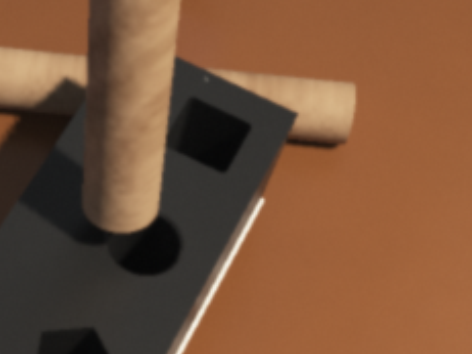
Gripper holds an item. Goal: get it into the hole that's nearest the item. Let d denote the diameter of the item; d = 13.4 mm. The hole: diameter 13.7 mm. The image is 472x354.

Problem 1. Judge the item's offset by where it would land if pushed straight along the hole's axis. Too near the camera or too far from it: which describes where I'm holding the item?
Too far from it.

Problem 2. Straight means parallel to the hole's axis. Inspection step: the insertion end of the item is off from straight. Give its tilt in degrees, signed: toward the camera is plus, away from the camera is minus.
10°

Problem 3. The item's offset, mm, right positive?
-5.9 mm

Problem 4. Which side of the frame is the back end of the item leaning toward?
Left

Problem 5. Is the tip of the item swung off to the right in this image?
Yes.
